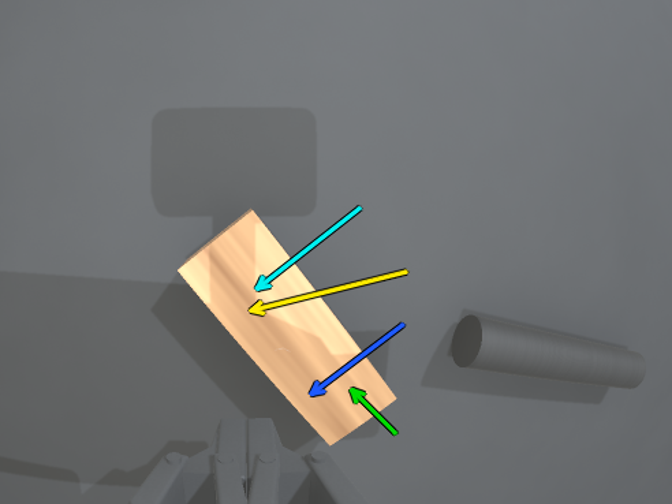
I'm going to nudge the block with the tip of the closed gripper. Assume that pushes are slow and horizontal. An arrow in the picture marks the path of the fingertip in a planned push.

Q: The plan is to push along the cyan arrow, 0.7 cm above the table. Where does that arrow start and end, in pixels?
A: From [359, 208] to [257, 288]

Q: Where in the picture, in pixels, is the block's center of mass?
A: [292, 330]

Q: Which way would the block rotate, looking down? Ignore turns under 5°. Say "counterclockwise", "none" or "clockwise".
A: counterclockwise
